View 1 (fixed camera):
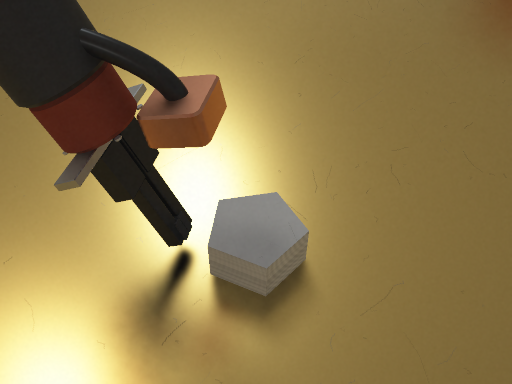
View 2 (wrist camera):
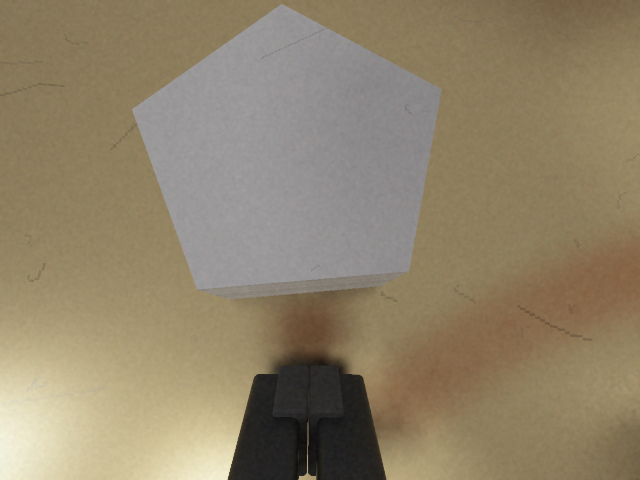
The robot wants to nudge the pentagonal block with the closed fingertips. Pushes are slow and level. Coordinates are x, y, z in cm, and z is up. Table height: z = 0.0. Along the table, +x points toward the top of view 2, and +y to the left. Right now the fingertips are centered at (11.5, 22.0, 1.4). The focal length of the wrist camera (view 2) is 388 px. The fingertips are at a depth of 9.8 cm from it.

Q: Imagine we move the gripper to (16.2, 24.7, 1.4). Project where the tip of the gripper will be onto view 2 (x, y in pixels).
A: (213, 213)

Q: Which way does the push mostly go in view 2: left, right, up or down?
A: up

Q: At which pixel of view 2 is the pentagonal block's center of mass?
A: (295, 173)

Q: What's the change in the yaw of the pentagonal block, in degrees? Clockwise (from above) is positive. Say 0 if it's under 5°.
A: 32
